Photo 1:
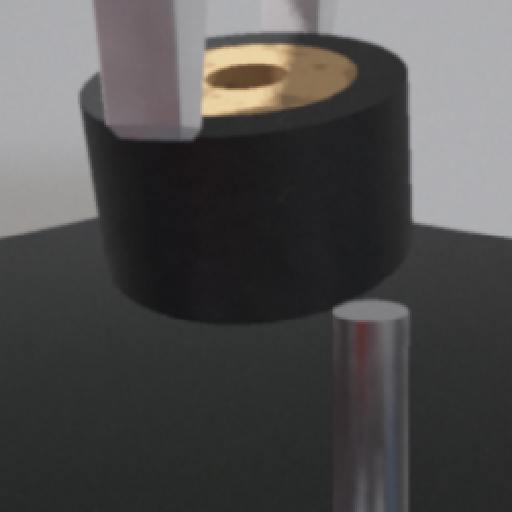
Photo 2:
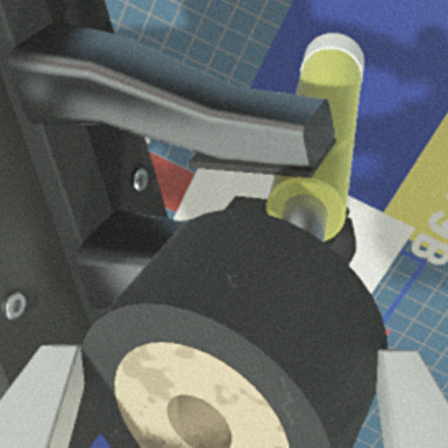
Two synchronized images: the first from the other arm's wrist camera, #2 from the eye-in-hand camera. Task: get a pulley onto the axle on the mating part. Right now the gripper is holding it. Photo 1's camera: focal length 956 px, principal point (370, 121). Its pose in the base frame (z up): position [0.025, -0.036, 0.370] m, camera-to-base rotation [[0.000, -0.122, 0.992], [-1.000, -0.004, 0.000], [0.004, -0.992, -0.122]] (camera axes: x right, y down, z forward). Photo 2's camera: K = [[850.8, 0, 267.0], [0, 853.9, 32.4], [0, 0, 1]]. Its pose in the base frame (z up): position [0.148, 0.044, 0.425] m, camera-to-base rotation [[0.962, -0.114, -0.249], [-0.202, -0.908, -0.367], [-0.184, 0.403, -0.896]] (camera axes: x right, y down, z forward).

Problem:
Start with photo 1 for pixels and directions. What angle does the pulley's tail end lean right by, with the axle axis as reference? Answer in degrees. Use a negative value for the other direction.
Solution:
-3
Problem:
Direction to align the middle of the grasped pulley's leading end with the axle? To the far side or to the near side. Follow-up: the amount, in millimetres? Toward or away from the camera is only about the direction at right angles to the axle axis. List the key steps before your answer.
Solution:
Photo 1: leading end at (262, 245), axle at (370, 310)
Photo 2: leading end at (270, 312), axle at (280, 346)
Let g be the gap along the axis, d the offset away from photo 1's camera, and s the offset to the right in photo 1
s ≈ -10.8 mm
In photo 1 it looks 6.4 mm out along the axis: 0.96 g + 0.28 d + 0.02 s = 6.4
In photo 2 it looks -1.9 mm across the axis (right is positive): 0.92 d + 0.39 s = -1.9
Solving: g = 6.2 mm, d = 2.5 mm
Answer: Near side, 2.5 mm
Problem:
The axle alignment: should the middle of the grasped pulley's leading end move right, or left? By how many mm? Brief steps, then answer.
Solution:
Leading end at (262, 245), axle at (370, 310)
Gap along the axis ≈ 6.1 mm
Pushed straight on, it lands at (262, 305)
Its miss has a component of 107.9 px left
Scale that way ≈ 10.01 px/mm
Offset = 107.9 / 10.01 = 10.8 mm
Answer: Right, 10.8 mm
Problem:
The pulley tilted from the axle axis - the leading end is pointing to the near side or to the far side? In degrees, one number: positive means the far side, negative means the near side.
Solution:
16
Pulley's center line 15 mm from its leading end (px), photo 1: (249, 106)
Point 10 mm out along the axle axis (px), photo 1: (370, 211)
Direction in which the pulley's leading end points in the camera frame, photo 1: [0.04, 0.93, 0.36]
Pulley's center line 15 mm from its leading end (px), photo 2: (212, 403)
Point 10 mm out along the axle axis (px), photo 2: (269, 405)
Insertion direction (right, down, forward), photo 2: [0.15, -0.40, 0.91]
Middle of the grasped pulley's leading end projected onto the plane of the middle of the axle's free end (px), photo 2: (277, 279)
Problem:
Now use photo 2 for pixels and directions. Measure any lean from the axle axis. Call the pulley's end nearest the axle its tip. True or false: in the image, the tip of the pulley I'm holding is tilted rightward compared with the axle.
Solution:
True
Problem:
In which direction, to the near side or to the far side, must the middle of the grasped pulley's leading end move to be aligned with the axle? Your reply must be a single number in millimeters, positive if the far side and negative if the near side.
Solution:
10.9
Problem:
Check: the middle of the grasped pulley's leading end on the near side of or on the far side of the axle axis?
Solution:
Near side
